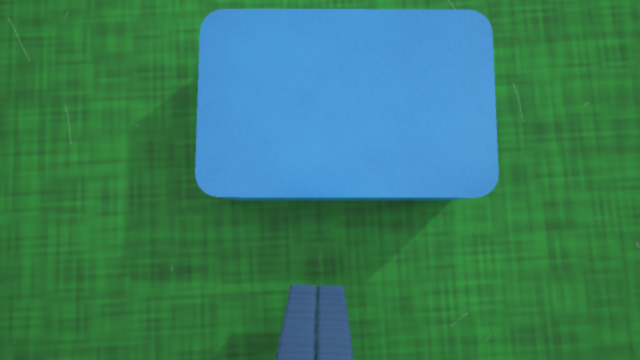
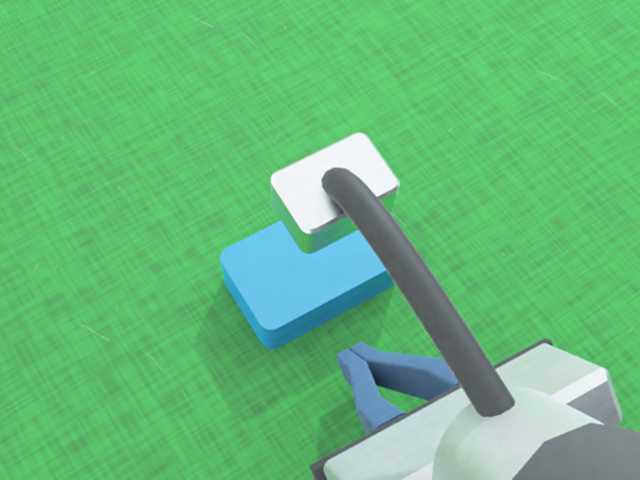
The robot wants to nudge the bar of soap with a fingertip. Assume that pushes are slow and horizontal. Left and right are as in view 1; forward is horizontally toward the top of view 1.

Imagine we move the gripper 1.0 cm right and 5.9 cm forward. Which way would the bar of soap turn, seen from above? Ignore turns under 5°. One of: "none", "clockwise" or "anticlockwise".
none

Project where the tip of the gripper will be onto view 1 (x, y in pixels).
(346, 115)

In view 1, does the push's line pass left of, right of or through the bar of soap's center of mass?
Through it
